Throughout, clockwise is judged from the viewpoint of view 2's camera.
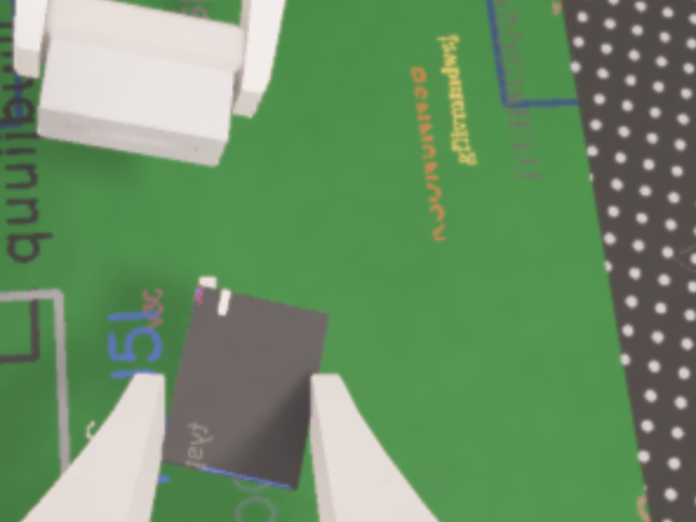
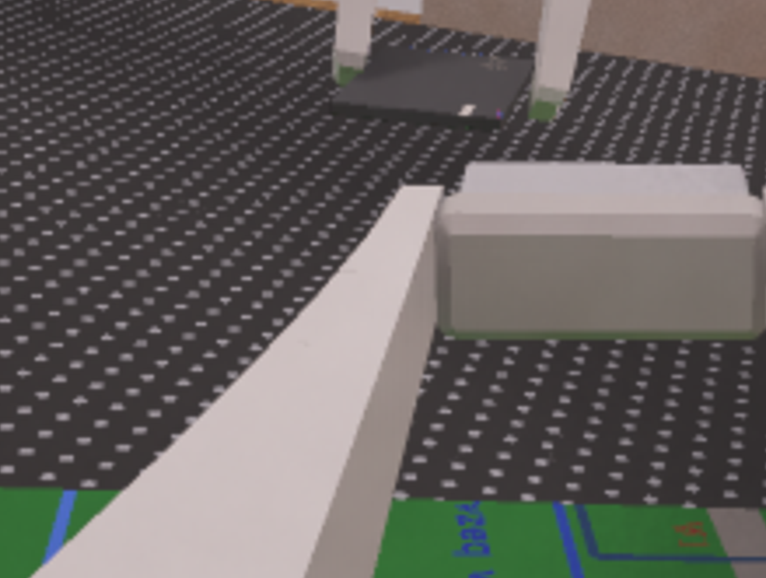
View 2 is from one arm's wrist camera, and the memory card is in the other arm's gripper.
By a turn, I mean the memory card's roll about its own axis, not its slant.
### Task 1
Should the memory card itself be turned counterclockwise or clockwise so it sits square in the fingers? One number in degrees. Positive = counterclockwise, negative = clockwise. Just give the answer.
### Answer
-7.7
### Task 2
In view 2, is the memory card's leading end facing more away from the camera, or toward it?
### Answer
Toward
